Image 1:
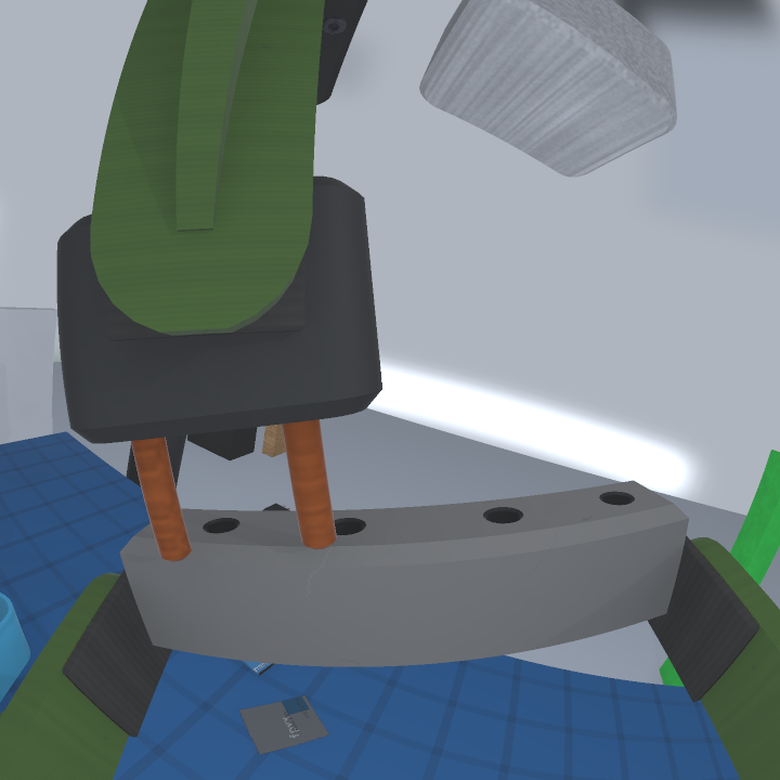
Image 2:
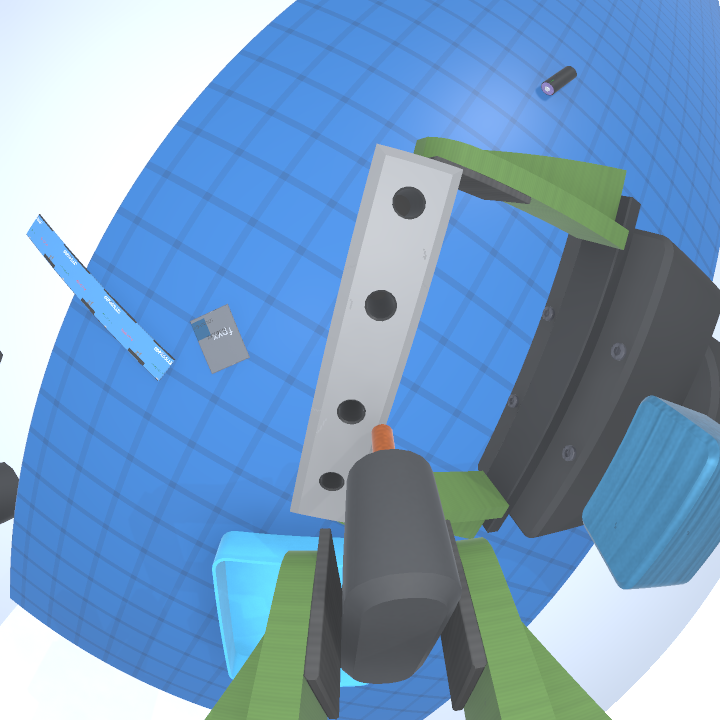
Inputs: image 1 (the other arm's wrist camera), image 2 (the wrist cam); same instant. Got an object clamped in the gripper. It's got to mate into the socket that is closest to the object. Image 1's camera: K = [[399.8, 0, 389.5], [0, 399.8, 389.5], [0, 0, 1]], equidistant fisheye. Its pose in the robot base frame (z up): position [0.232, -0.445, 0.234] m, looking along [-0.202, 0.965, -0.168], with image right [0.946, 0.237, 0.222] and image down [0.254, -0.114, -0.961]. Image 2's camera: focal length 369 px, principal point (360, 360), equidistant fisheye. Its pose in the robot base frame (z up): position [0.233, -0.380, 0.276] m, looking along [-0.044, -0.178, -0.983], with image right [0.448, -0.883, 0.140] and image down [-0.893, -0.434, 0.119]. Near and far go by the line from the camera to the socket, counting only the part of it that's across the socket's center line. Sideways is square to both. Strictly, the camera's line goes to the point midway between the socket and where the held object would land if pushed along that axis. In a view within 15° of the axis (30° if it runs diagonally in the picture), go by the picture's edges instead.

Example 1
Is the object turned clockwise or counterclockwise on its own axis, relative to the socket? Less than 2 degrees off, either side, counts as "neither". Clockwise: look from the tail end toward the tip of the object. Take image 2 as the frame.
counterclockwise
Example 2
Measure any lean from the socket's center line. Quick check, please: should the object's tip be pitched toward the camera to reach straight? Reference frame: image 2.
No
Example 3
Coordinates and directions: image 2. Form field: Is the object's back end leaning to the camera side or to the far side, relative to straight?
The back end leans 2° to the far side.
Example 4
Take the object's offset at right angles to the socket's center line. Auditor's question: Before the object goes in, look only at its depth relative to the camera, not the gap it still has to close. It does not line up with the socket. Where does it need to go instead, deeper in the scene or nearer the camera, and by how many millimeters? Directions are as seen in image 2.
Nearer the camera, 4.4 mm
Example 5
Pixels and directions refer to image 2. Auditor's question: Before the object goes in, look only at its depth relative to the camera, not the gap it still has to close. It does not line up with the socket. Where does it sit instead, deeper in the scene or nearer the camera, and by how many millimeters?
Deeper in the scene, 4.4 mm
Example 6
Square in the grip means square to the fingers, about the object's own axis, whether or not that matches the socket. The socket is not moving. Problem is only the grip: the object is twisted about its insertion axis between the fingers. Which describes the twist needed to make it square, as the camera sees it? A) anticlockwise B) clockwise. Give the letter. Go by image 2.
A
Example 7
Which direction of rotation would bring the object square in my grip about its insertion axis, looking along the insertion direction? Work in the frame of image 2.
Counterclockwise
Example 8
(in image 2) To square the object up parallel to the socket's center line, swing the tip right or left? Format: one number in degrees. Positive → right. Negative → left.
0
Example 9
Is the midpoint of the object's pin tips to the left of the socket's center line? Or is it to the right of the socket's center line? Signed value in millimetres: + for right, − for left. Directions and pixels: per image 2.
8.0
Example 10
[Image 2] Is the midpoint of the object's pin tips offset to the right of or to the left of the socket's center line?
right
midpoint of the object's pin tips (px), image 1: (245, 551)
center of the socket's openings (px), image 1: (280, 526)
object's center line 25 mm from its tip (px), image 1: (209, 349)
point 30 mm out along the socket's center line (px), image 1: (258, 313)
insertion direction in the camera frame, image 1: [0.06, 0.99, 0.10]
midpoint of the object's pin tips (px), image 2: (378, 466)
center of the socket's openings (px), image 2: (340, 449)
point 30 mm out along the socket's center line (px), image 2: (333, 562)
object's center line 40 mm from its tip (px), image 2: (391, 639)
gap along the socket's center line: 0.6 mm
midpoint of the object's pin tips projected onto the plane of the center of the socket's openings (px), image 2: (377, 465)
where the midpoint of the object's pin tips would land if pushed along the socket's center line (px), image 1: (246, 555)
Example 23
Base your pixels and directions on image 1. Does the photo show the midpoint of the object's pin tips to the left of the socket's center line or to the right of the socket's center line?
left
